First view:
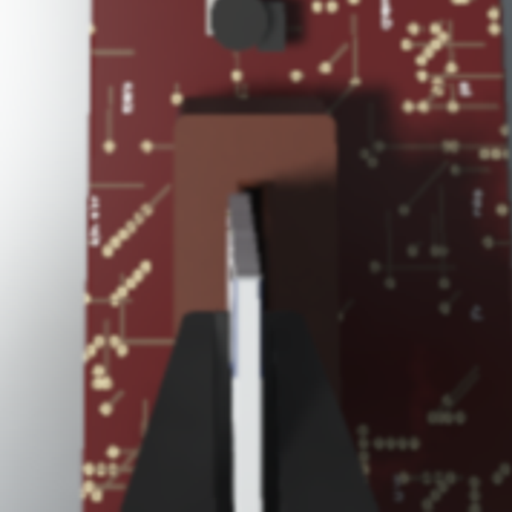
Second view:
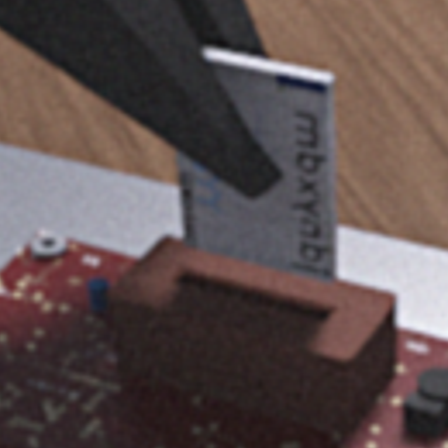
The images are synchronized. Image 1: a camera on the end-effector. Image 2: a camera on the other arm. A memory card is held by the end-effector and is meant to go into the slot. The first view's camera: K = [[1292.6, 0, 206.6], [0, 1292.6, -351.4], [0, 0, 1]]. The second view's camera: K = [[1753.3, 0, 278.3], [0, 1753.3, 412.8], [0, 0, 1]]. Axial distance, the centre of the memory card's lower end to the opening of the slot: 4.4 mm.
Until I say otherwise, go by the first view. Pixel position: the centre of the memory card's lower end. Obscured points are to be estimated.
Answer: (238, 316)

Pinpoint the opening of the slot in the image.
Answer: (256, 308)

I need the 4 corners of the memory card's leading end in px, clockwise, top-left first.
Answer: (228, 193), (248, 193), (249, 444), (228, 444)

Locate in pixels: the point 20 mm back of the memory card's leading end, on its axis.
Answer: (244, 386)

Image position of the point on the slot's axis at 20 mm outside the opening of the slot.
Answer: (264, 375)

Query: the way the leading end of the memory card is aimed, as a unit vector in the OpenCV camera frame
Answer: [0.00, 0.20, 0.98]

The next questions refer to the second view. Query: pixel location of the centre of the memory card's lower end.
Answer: (259, 262)

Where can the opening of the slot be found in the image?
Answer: (251, 293)

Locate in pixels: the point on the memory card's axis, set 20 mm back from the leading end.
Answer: (253, 140)

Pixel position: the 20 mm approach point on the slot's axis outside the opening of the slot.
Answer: (245, 174)

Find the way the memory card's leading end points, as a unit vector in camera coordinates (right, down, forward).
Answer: [0.04, 0.78, 0.63]

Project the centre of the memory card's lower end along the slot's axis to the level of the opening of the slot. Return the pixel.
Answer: (261, 287)

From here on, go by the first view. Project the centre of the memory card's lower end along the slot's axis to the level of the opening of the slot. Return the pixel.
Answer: (237, 304)

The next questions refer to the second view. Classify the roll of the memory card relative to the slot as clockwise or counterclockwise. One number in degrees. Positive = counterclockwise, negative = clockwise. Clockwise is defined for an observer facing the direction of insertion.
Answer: 0.0

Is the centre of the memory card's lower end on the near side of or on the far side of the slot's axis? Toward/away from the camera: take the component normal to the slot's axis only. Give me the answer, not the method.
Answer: Far side

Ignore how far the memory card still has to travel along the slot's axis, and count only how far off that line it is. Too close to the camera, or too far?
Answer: Too far.

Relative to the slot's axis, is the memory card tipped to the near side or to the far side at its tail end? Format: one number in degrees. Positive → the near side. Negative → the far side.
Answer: 0.0

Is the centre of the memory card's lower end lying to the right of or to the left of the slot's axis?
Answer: Right

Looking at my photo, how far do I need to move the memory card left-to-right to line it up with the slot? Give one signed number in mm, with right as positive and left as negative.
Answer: -1 mm
